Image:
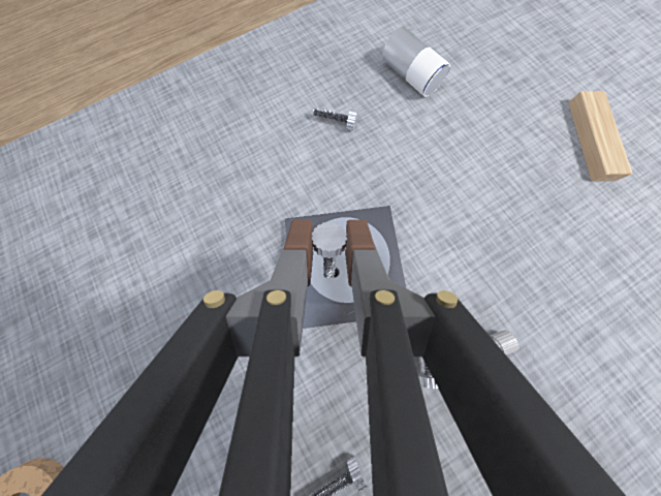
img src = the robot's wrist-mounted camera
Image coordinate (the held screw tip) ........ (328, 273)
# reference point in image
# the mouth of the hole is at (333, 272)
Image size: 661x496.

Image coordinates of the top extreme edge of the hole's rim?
(333, 267)

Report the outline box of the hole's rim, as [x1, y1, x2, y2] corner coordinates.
[328, 267, 339, 277]

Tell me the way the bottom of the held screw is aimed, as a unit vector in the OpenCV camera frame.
[0.00, 0.54, 0.84]

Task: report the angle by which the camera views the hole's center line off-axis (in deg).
7.6

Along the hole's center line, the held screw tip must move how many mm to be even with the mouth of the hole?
Can't tell exactly when looking along the axis: about 12 to 28 mm. A look from the side would help.

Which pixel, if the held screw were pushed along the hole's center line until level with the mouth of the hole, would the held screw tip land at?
(329, 278)

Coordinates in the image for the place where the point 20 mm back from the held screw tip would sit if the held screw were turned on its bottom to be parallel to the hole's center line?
(328, 268)

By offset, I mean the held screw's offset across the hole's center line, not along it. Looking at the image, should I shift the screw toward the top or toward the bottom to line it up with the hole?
Shift it toward the top of the image.

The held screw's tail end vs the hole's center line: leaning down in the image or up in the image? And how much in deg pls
18.7° up

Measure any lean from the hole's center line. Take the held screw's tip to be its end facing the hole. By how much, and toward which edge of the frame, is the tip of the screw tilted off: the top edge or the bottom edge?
18.7° toward the bottom edge
